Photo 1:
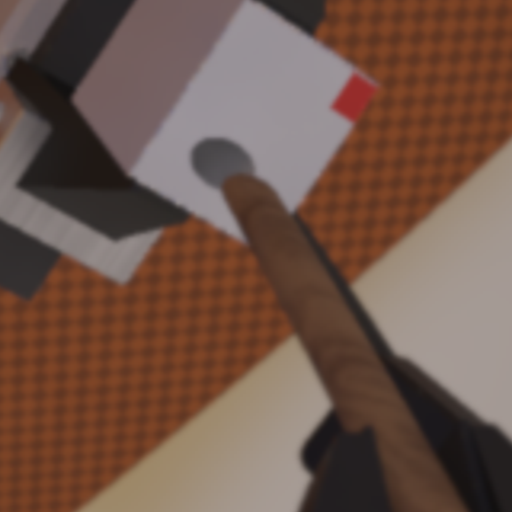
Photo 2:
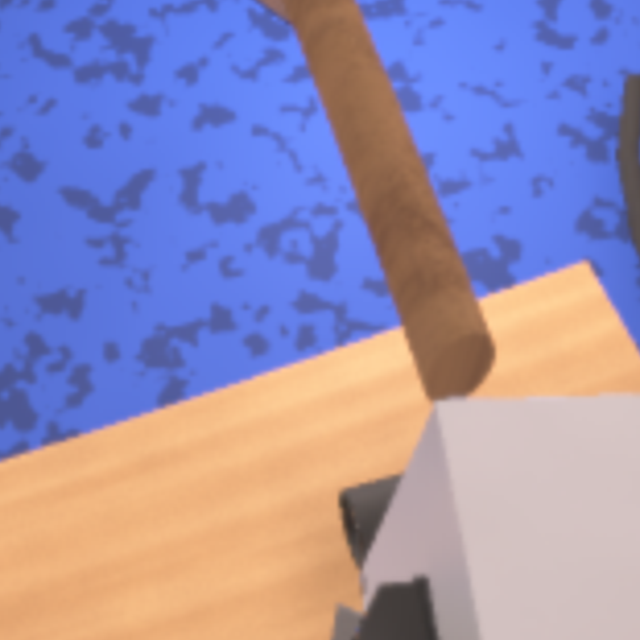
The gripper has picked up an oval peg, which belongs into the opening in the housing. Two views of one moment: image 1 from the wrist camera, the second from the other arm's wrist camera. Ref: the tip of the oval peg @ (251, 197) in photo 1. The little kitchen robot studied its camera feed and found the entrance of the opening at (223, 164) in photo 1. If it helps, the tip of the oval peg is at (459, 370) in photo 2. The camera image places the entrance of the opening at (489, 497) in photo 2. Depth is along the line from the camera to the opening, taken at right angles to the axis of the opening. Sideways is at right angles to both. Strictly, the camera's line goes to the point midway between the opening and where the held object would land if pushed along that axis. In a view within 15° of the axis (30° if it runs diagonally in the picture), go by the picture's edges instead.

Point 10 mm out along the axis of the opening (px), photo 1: (249, 193)
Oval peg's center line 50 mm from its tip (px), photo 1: (381, 428)
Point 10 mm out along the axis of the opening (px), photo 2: (465, 385)
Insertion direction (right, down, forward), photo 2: [0.00, 0.76, -0.65]
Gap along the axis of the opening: 11.6 mm
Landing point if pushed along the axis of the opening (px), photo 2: (487, 499)
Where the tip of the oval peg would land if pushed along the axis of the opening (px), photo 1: (221, 164)
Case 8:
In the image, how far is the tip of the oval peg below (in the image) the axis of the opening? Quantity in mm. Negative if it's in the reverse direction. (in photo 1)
-0.1
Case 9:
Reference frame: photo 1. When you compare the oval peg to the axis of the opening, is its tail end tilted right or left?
Left
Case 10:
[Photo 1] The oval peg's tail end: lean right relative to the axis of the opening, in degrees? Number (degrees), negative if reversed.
-5
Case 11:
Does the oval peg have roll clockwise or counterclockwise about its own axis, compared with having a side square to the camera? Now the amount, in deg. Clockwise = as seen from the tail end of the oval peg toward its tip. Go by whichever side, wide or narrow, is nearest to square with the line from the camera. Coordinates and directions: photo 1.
Counterclockwise, 24°
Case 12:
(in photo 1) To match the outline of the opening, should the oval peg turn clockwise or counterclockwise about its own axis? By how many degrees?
0°
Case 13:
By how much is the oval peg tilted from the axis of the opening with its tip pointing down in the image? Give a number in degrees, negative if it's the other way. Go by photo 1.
-3
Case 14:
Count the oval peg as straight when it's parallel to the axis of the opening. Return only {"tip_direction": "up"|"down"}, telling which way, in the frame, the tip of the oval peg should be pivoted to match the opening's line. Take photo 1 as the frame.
{"tip_direction": "down"}
